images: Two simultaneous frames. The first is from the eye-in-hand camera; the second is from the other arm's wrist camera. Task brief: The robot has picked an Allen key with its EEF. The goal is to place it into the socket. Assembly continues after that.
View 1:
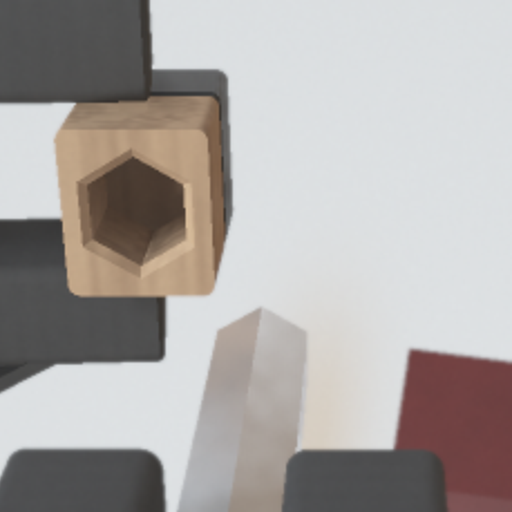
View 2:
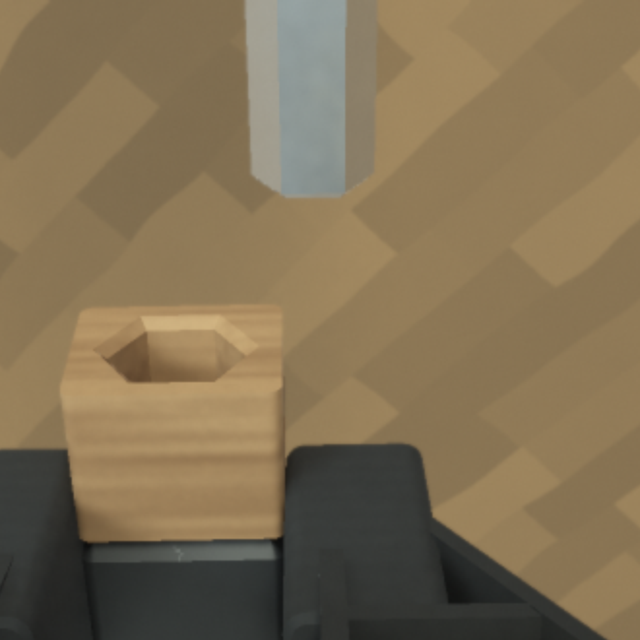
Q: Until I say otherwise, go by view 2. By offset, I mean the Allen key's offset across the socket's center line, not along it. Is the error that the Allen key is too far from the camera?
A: Yes

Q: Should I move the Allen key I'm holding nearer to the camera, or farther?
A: I should move it nearer.

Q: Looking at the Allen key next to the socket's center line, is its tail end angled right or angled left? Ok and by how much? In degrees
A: 0 degrees

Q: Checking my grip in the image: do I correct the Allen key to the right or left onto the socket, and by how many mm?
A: Left, 10.1 mm

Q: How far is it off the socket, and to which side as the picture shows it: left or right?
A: 10.1 mm to the right
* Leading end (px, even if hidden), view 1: (263, 353)
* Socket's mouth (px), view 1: (136, 215)
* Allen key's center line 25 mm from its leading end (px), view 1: (243, 483)
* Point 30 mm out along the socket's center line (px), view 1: (83, 344)
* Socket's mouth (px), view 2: (176, 347)
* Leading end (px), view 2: (312, 180)
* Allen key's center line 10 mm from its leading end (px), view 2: (311, 38)
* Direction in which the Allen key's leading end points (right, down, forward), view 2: [0.02, 0.81, 0.59]
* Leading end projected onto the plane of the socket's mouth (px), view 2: (313, 276)
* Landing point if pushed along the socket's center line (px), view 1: (267, 321)

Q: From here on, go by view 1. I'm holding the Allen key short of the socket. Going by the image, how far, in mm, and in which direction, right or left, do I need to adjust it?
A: 13.6 mm, left

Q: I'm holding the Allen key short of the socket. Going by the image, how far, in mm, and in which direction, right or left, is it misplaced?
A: 13.6 mm, right
